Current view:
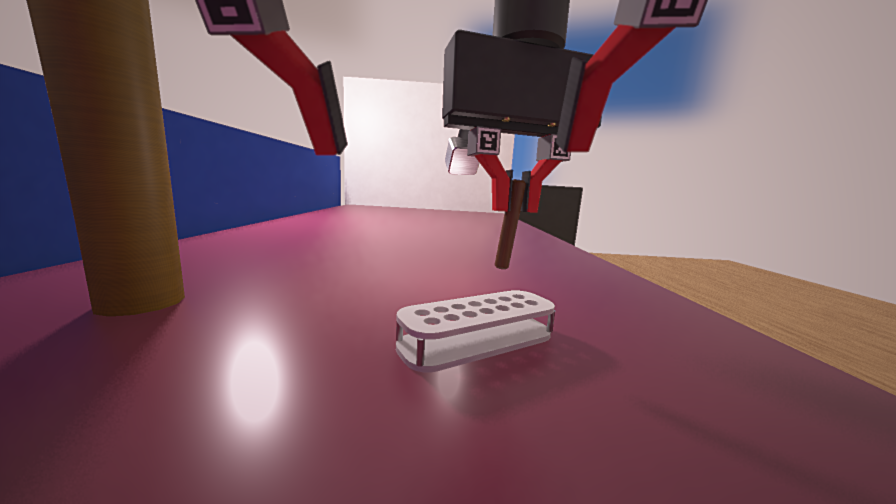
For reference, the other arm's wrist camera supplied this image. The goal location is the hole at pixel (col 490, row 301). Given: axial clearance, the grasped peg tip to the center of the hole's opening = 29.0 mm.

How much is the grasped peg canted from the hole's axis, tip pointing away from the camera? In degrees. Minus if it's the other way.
-3
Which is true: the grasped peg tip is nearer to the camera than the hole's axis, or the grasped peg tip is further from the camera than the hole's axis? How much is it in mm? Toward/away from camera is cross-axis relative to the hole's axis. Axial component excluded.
Hard to tell from this view: somewhere between 13.0 mm nearer and 3.0 mm nearer. I'd look again from closer, or from another side.
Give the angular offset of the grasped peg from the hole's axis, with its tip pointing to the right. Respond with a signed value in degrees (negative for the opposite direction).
-6
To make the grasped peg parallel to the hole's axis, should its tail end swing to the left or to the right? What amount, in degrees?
Left, 6°
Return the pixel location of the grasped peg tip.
(501, 268)
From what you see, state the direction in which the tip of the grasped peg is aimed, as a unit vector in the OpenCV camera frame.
[-0.16, 0.97, 0.17]
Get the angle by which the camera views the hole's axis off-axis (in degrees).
70°
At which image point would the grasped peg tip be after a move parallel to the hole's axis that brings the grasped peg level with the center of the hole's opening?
(497, 304)
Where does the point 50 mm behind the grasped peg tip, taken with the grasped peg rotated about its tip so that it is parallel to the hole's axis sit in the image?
(507, 201)
